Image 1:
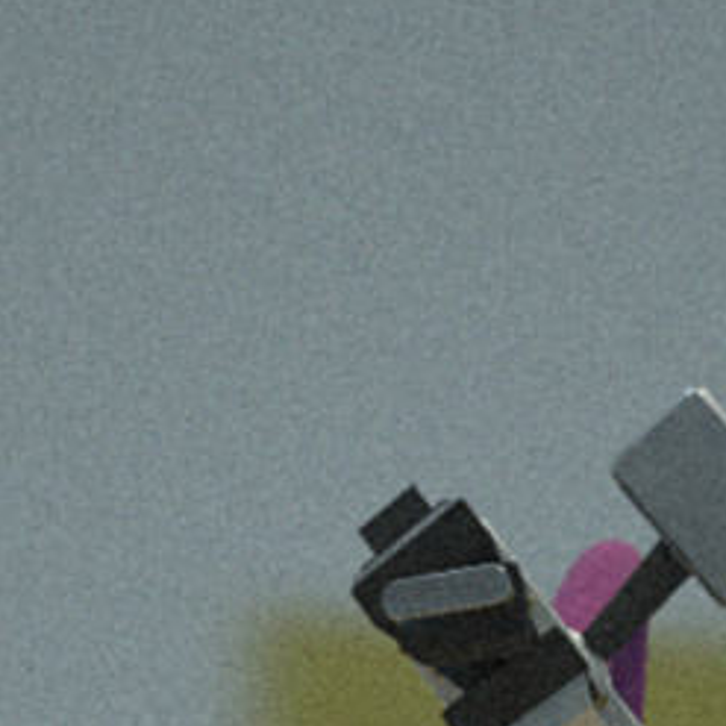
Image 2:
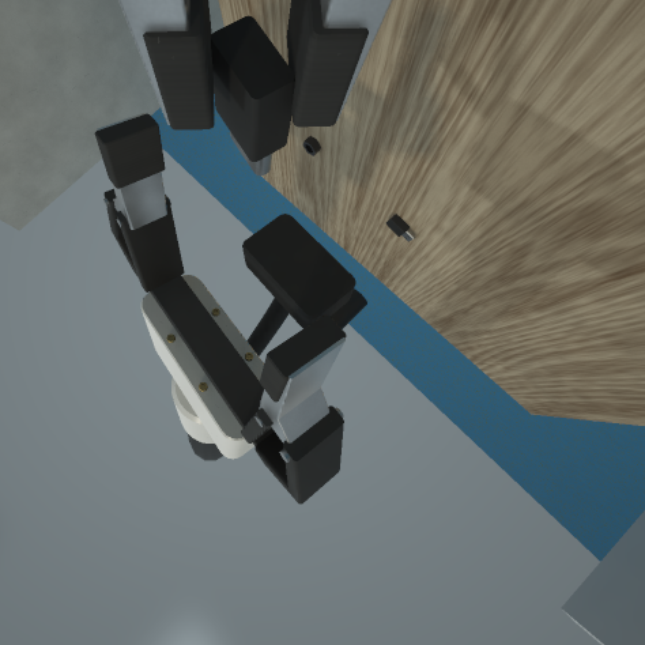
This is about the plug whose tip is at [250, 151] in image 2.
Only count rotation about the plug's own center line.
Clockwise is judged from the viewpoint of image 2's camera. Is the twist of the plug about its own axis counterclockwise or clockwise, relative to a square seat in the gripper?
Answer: counterclockwise
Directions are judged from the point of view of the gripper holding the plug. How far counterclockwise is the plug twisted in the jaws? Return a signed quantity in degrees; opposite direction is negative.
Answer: 29.3
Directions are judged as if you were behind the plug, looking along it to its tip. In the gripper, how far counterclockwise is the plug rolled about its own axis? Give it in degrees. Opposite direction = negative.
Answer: 29.3
